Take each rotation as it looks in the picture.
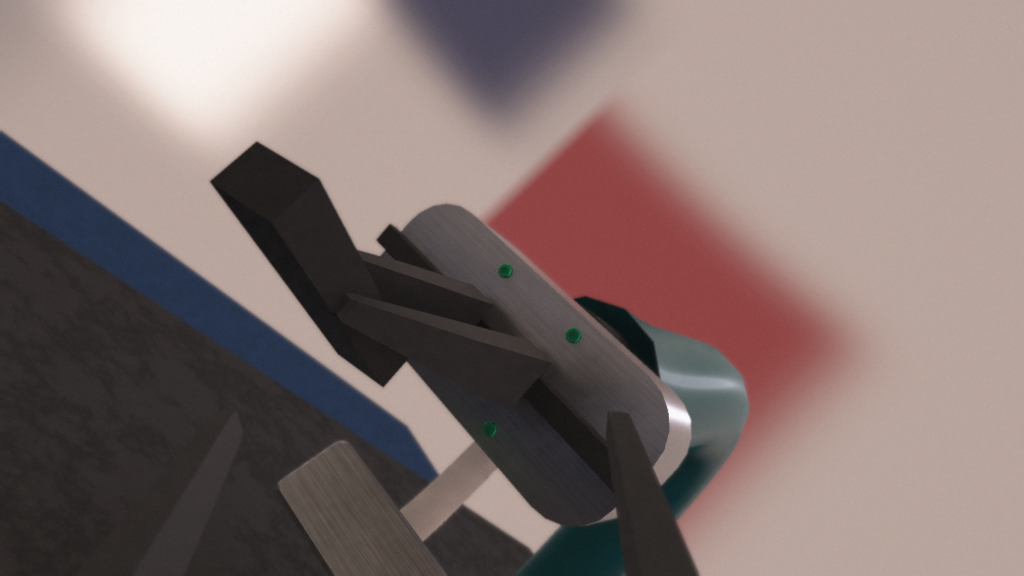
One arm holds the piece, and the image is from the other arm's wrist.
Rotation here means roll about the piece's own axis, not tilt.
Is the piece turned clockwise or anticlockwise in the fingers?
anticlockwise
